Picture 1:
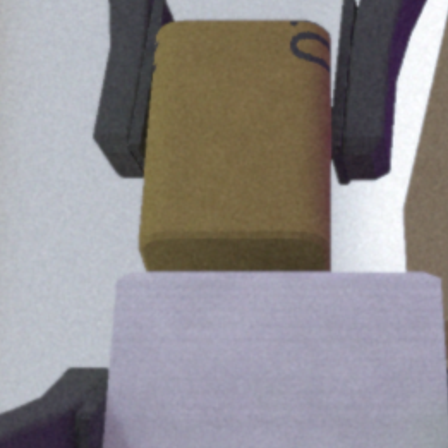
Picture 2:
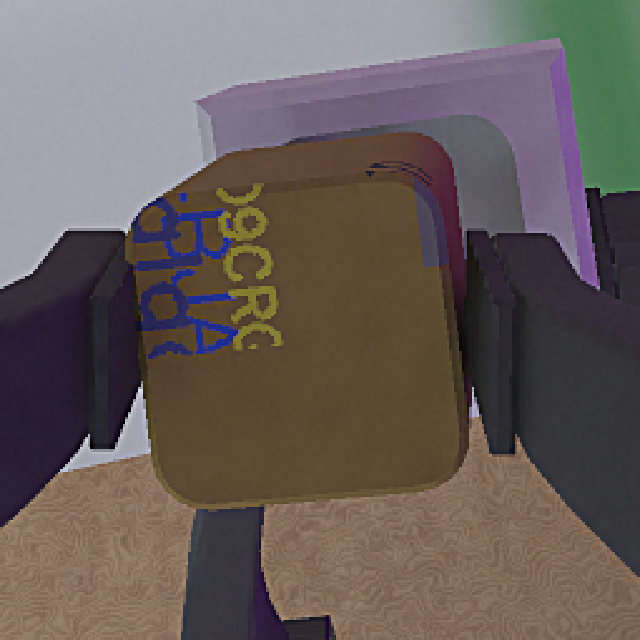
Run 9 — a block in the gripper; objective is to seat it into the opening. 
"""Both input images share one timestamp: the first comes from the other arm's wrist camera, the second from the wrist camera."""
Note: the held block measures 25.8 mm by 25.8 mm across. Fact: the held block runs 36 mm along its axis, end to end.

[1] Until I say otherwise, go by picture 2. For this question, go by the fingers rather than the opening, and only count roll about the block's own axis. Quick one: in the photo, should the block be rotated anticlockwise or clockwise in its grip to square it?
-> It should be rotated clockwise in its grip.

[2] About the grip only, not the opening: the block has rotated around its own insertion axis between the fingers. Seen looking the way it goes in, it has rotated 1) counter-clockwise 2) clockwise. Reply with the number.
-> 1

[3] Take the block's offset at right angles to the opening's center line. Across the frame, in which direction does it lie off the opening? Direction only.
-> left

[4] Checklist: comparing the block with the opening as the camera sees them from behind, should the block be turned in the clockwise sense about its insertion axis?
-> No
